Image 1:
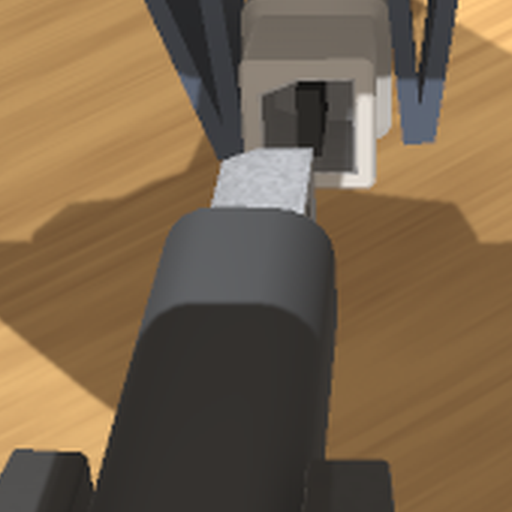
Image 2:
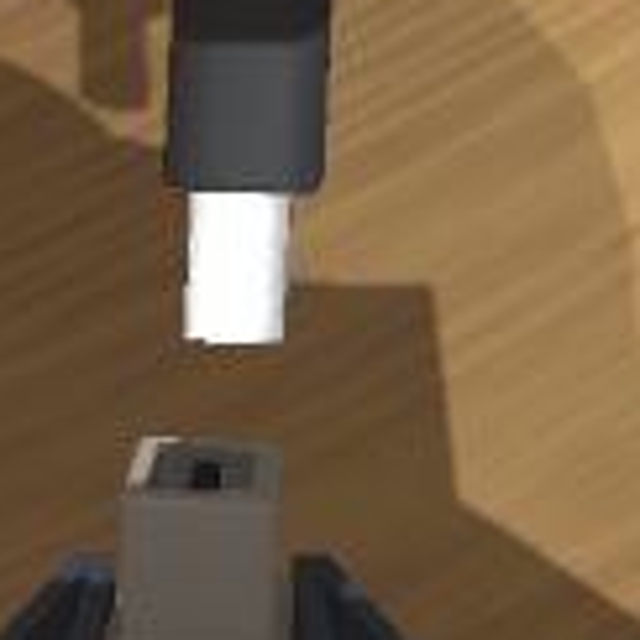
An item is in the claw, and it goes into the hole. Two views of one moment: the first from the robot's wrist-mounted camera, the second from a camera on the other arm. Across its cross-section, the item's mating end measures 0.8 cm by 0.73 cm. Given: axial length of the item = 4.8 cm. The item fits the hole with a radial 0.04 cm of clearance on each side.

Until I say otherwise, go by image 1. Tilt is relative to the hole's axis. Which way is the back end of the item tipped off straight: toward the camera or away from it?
The back end is tipped away from the camera.
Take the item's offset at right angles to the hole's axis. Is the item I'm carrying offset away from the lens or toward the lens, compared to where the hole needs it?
It's offset away from the lens.
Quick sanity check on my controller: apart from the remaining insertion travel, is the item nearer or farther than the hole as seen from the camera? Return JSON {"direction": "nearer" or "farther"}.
{"direction": "farther"}
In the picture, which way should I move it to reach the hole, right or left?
right
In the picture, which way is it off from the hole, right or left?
left
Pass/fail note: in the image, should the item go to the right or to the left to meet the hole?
To the right
